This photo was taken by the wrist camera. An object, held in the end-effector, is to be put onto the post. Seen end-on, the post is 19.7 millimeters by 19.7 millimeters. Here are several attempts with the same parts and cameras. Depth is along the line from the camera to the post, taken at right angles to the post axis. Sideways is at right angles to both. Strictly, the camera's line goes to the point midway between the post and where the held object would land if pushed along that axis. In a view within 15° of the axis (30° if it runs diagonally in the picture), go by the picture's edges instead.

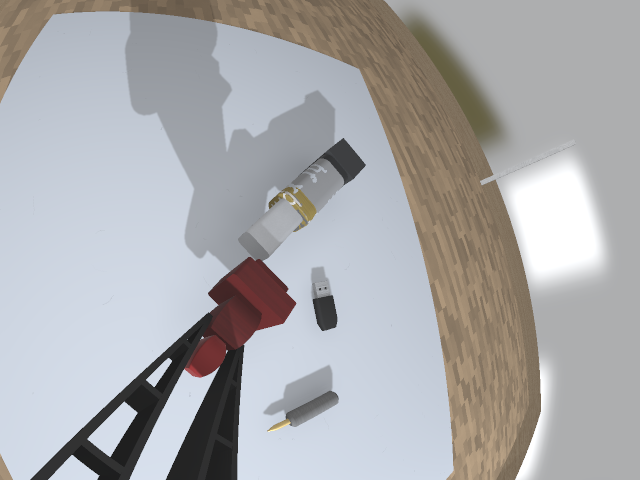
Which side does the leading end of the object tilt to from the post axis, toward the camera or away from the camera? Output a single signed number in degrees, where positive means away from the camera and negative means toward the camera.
10.8

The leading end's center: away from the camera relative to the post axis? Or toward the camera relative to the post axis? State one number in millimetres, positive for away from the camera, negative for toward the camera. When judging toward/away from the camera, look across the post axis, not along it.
1

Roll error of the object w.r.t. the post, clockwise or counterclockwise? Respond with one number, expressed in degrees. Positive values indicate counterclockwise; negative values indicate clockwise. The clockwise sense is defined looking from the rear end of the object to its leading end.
0.7

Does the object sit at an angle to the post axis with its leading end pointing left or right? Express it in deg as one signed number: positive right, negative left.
-1.1

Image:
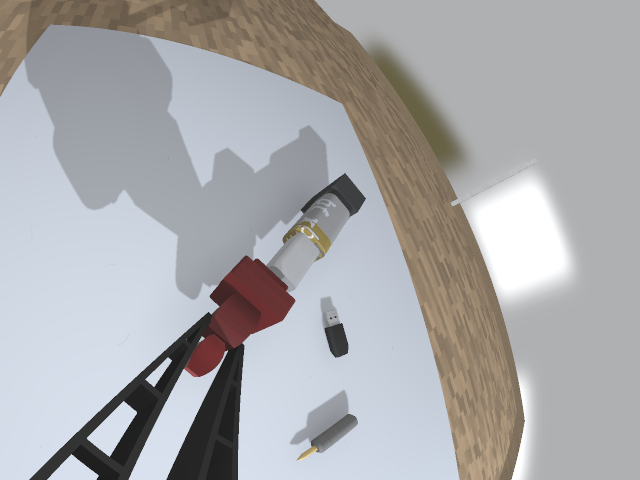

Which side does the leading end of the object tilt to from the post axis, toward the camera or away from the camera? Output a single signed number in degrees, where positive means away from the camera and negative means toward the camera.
0.7

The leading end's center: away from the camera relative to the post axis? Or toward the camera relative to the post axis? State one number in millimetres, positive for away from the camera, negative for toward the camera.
-1

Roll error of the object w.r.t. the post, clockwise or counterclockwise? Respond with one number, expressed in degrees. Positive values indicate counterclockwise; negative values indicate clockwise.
5.9

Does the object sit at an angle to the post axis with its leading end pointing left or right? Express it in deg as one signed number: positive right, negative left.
0.0

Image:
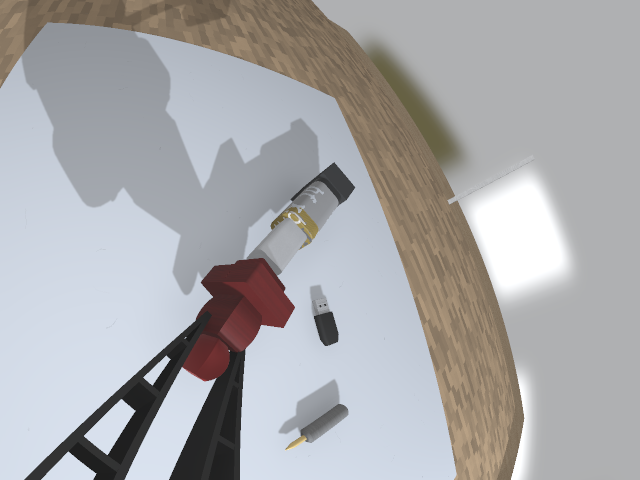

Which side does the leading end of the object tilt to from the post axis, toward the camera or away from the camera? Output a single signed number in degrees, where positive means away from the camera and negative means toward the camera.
-2.6

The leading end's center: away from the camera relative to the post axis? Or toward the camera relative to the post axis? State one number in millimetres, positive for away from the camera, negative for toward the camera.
-3

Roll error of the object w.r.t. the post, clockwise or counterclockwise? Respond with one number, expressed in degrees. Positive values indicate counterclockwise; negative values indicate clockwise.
-18.7

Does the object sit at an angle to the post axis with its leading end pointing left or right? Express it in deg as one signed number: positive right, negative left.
-3.0
